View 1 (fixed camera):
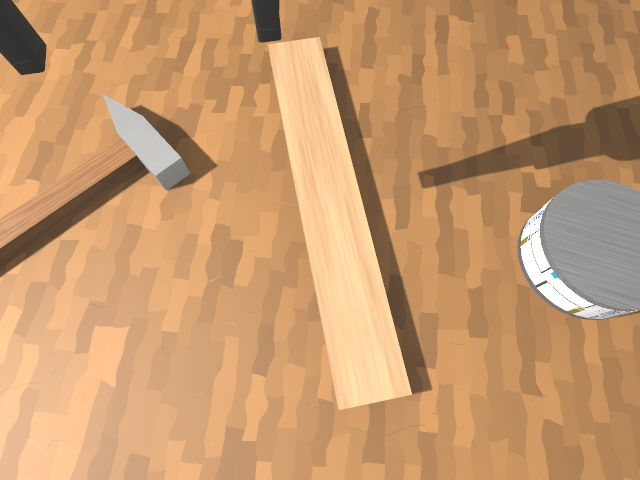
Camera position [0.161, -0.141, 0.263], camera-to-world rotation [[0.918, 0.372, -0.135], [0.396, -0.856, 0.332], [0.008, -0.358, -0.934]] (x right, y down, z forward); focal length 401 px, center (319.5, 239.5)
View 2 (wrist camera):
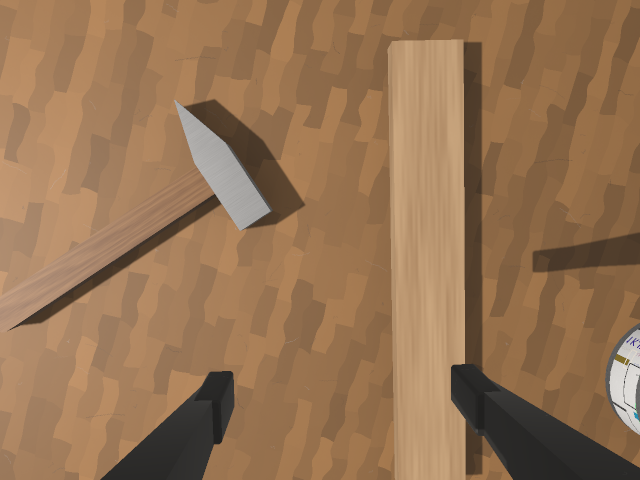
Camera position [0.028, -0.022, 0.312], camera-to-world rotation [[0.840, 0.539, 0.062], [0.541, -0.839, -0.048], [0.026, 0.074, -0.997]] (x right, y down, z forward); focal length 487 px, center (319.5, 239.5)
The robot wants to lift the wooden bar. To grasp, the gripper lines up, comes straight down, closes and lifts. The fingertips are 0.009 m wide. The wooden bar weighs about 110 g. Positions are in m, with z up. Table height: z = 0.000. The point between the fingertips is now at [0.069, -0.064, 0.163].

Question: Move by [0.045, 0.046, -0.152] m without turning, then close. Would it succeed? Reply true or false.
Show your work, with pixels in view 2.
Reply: Open fingertips: [371, 274] and [479, 271]
Their height above the table: 0.011 m
Way in: clear.
The fingers overlap it by 0.005 m from their tips.
Width at the pads: 0.042 m
Once gripped, the pads press on it head-on.
Weight: about 110 g
Center of mass: [427, 271], 0.002 m horizontally from the middle of where it's gripped
The pads can hold that.
Answer: true

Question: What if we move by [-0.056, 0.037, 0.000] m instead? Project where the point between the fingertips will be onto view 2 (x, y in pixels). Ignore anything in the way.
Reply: [255, 189]

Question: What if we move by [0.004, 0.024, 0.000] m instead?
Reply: [396, 329]

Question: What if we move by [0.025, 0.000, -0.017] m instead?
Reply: [398, 404]

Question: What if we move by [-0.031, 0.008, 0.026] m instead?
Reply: [267, 335]

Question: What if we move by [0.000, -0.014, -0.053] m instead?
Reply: [315, 367]

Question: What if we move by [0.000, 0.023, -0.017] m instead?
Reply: [375, 312]

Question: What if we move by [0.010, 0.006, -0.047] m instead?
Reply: [363, 343]

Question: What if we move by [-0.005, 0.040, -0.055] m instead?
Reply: [375, 253]
